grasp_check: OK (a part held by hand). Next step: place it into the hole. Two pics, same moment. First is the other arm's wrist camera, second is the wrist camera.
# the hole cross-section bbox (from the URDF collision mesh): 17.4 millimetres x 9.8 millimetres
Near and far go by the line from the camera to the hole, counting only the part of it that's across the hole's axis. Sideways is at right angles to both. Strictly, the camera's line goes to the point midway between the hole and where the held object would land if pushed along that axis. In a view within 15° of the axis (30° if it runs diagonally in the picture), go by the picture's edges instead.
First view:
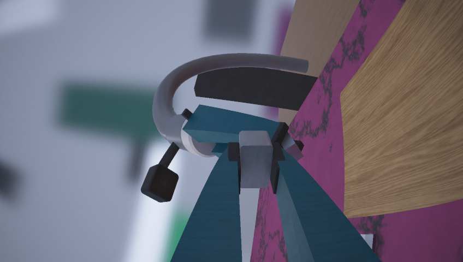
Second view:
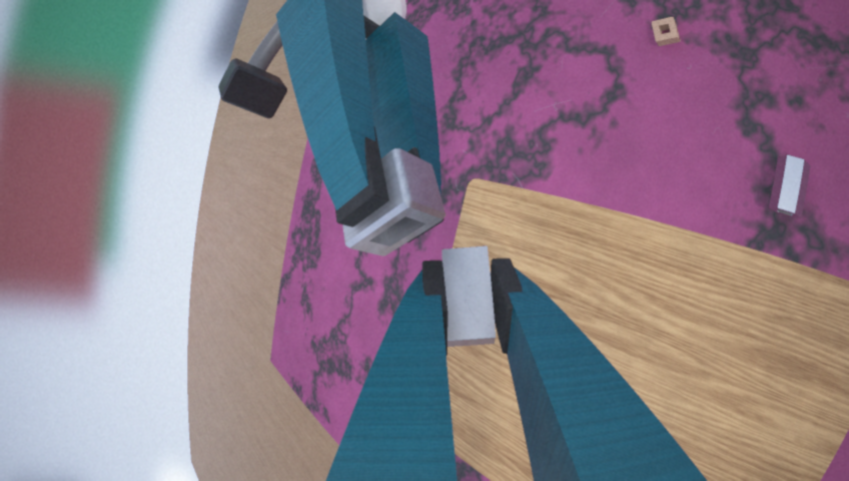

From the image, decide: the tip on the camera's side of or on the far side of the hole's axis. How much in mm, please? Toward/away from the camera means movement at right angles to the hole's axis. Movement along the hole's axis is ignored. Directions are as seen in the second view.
24 mm to the far side
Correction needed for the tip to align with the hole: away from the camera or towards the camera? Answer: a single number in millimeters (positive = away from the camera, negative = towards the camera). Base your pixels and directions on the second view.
-24
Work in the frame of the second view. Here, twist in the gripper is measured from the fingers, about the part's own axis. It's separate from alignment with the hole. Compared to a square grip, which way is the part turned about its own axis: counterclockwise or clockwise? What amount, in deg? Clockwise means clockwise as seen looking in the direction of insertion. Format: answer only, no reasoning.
6° counterclockwise
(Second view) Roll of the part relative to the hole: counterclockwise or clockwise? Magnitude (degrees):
36° clockwise
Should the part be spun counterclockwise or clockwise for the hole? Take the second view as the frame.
Counterclockwise
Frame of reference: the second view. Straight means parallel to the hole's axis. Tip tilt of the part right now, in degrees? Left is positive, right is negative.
-10°
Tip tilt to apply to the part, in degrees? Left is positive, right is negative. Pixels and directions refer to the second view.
+10°
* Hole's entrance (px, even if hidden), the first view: (252, 152)
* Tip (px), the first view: (294, 153)
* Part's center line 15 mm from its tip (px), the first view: (287, 142)
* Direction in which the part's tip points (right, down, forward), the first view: [0.16, 0.52, -0.84]
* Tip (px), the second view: (464, 252)
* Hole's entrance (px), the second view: (397, 232)
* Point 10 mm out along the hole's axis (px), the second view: (403, 260)
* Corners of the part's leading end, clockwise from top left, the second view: (441, 249), (487, 245), (486, 256), (443, 259)
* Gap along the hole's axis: 3 mm
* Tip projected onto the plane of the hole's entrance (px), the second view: (462, 246)
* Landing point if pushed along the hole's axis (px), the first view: (295, 155)
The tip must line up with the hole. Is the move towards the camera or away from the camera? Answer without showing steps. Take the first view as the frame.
Towards
